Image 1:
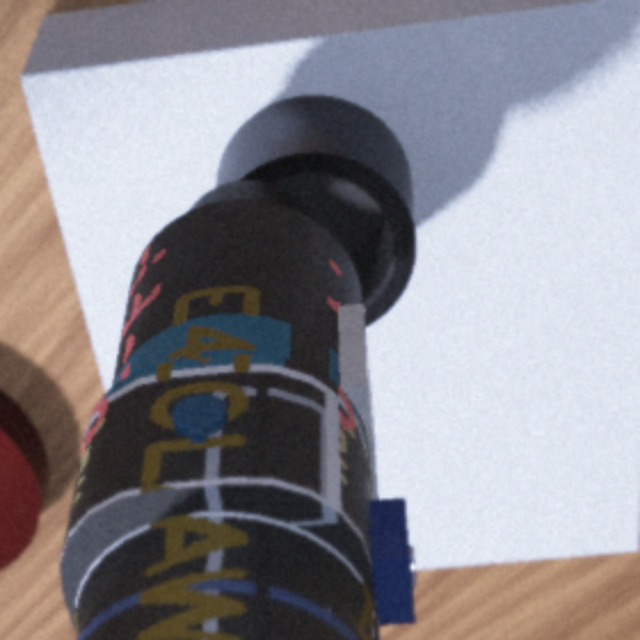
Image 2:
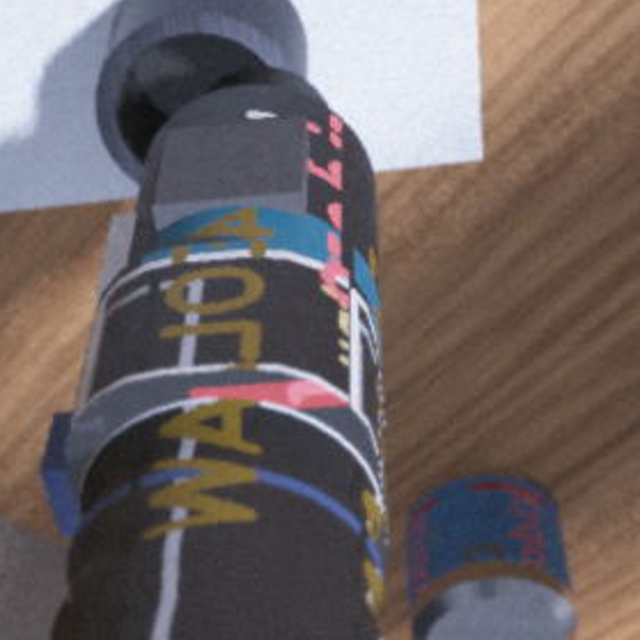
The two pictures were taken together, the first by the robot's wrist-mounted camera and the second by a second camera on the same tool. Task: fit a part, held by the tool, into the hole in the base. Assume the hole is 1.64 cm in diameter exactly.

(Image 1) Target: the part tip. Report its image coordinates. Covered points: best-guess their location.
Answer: (249, 243)
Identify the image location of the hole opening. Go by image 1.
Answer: (312, 252)
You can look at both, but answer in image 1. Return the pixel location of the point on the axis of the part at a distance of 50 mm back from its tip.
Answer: (228, 576)
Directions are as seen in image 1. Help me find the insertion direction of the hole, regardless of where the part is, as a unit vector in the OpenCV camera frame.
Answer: [0.03, -0.70, 0.72]
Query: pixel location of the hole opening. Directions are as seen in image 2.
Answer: (201, 114)
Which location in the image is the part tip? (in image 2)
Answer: (264, 129)
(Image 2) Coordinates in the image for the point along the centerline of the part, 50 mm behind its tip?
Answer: (235, 462)
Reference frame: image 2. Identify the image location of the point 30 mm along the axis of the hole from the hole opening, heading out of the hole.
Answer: (177, 288)
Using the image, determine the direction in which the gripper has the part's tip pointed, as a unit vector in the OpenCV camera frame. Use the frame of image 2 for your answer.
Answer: [0.04, -0.70, 0.72]
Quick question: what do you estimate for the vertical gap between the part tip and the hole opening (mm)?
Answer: 0.6 mm
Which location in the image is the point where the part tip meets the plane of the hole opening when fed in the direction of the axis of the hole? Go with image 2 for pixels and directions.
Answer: (264, 126)
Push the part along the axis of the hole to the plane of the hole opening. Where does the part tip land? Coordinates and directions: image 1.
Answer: (249, 240)
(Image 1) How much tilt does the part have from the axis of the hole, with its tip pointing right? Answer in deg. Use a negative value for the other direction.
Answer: -1
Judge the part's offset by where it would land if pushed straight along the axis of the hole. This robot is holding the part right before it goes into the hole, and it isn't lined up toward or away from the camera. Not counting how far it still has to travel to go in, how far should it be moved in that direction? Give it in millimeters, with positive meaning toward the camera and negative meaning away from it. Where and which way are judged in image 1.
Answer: -0.9 mm
